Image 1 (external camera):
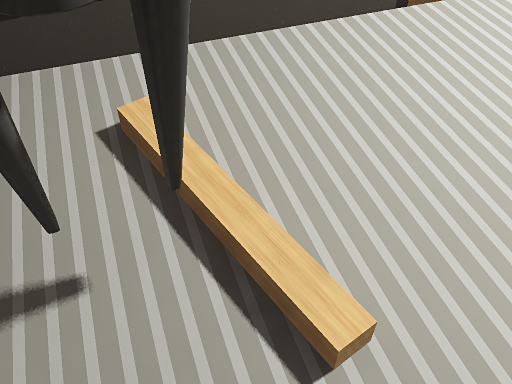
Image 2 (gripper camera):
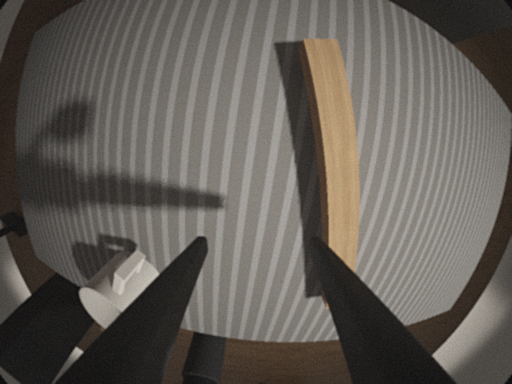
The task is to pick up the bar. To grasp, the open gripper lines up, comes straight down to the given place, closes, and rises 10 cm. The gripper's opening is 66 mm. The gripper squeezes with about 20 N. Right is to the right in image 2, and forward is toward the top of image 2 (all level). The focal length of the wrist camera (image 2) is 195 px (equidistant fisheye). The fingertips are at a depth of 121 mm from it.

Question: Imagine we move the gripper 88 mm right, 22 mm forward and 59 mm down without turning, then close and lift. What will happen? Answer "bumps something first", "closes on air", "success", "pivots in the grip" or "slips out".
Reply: success

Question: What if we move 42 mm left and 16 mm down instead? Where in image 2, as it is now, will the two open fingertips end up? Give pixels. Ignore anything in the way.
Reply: (161, 230) and (246, 234)
